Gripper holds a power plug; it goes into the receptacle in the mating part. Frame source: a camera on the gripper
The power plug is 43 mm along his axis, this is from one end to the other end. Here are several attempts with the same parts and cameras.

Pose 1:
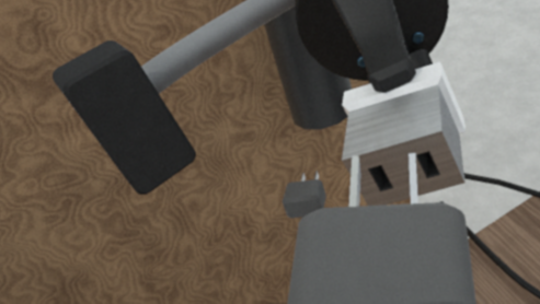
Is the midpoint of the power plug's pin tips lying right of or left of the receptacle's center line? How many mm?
4.8 mm left
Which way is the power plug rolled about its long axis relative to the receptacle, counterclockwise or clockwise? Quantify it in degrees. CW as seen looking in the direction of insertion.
19 degrees clockwise
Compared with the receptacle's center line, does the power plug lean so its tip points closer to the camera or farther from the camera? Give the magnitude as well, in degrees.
6 degrees closer
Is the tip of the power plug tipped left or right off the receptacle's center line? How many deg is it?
2 degrees left
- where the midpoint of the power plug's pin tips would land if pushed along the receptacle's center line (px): [385, 136]
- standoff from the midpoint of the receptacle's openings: 9.1 mm

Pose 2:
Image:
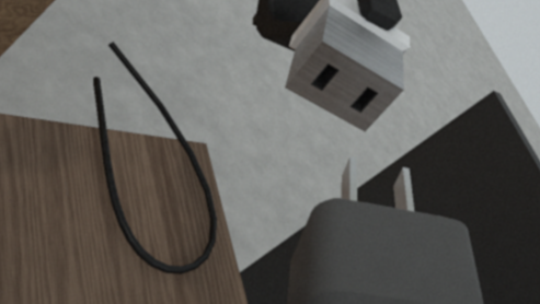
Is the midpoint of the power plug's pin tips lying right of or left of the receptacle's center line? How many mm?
9.1 mm right
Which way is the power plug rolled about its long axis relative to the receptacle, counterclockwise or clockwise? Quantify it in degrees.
17 degrees counterclockwise
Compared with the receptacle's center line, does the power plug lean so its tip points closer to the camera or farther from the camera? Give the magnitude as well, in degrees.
1 degree closer
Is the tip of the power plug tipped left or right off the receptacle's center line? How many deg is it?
4 degrees left
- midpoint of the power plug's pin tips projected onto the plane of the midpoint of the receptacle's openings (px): [378, 96]
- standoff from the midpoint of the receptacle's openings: 28.6 mm

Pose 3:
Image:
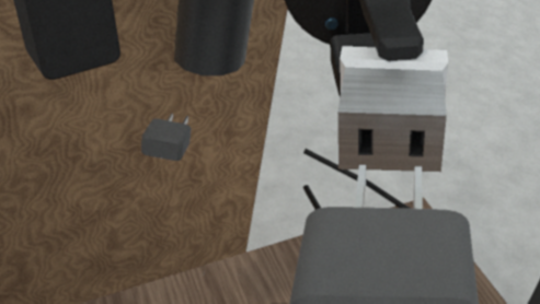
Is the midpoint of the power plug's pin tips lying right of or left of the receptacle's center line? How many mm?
0.0 mm
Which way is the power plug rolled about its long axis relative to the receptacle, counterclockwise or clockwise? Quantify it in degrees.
0 degrees
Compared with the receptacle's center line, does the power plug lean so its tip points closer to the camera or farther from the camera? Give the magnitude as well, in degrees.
0 degrees
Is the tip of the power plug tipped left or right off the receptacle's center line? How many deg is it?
0 degrees
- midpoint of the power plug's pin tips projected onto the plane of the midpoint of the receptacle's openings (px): [391, 143]
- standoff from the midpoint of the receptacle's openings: 10.9 mm

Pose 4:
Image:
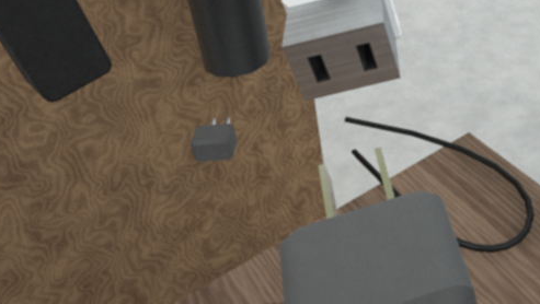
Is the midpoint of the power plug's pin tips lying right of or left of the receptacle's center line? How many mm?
2.2 mm right
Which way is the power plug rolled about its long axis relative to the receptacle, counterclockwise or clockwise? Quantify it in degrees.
3 degrees clockwise
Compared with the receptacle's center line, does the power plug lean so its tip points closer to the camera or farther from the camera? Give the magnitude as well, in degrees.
4 degrees closer
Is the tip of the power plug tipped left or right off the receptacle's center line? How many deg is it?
9 degrees left
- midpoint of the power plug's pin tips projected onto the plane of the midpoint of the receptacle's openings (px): [351, 87]
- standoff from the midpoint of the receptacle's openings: 27.6 mm

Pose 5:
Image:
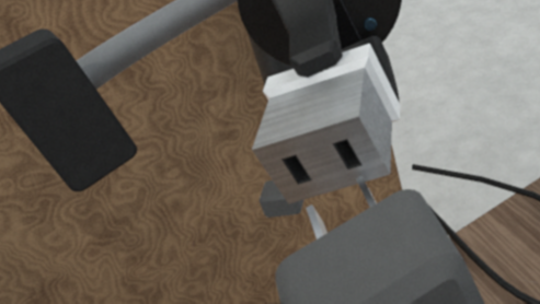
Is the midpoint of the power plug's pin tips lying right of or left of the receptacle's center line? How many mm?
5.2 mm right
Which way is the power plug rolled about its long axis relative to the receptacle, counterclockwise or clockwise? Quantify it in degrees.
1 degree clockwise
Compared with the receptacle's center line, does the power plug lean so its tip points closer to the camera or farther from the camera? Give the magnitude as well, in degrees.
12 degrees farther
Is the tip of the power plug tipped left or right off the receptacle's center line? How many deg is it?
19 degrees left
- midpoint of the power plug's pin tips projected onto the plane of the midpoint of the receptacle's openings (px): [340, 190]
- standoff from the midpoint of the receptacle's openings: 3.1 mm
